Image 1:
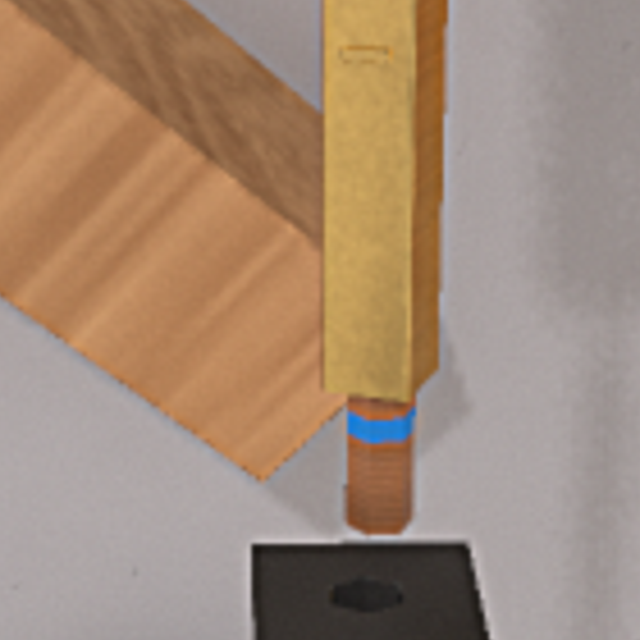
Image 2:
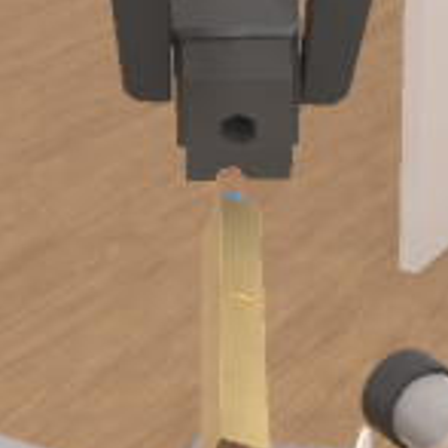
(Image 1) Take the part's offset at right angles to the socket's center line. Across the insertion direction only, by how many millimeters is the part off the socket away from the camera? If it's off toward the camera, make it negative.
+6.1 mm
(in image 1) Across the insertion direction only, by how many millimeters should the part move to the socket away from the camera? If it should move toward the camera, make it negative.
-6.1 mm
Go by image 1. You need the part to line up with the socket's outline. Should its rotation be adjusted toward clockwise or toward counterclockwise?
It should be adjusted toward counterclockwise.
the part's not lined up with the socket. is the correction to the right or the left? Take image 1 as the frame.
to the left
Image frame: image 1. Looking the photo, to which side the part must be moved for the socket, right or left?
Left
